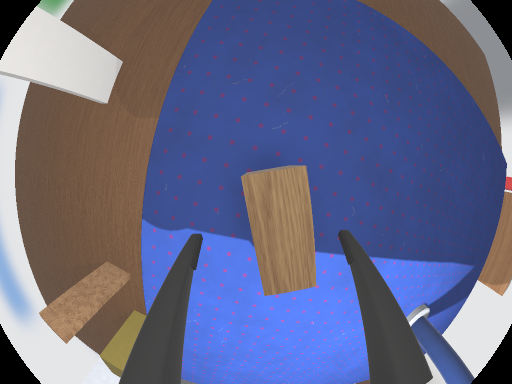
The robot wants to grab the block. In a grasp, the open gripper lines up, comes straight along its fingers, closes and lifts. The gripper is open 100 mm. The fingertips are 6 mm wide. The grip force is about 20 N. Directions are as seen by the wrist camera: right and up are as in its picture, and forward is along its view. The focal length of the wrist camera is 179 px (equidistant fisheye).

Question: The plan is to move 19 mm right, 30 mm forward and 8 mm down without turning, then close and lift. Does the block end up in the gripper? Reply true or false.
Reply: true

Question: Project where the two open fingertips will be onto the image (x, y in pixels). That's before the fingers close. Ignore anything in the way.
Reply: [233, 237] and [341, 233]

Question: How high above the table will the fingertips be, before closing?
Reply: 43 mm

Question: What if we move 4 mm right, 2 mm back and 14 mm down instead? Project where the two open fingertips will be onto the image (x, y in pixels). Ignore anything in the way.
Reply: [207, 255] and [342, 250]

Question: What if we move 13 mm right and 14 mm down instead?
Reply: [220, 255] and [351, 248]

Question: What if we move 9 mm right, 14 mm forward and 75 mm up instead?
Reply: [219, 136] and [340, 138]

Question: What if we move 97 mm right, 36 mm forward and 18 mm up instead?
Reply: [319, 206] and [397, 202]
